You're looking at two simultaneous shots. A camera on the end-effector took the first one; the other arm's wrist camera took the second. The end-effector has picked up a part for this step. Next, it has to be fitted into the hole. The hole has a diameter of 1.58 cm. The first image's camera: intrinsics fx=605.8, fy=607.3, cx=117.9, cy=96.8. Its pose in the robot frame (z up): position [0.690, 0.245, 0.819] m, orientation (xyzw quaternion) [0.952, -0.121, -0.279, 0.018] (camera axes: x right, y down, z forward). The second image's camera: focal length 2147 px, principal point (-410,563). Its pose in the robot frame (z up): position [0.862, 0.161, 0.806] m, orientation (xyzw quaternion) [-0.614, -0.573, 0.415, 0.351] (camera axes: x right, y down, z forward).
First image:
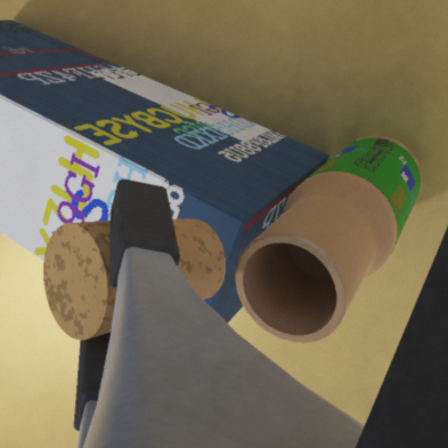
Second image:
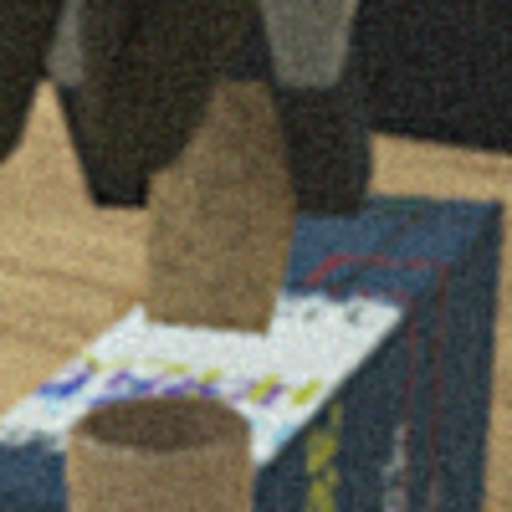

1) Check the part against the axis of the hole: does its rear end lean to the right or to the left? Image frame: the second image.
right

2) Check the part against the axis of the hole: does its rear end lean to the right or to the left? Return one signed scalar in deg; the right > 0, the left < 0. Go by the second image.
7

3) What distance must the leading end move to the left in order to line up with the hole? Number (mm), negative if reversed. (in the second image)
4.6

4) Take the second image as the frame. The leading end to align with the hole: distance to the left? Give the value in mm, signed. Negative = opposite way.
4.6

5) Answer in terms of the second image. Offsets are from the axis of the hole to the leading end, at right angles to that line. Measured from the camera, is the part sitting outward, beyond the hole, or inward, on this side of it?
Outward

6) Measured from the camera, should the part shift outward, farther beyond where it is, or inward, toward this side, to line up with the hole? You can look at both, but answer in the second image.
Inward

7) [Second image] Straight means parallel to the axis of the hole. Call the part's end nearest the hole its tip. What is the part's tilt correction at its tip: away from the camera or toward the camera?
The tip needs 20° away from the camera.

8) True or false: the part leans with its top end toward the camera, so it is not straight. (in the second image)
False
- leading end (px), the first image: (196,258)
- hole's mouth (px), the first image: (287,289)
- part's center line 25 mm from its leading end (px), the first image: (76,279)
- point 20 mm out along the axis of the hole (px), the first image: (245,342)
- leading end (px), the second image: (205,330)
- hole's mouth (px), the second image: (159,424)
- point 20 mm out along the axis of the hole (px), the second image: (159,237)
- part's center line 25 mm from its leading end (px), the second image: (238,95)
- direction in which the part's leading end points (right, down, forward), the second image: [-0.11, 0.99, 0.13]
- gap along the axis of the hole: 5.3 mm
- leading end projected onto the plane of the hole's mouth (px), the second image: (204,375)
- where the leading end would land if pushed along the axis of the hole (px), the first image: (208,248)

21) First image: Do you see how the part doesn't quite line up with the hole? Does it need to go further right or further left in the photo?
It needs to go further right.
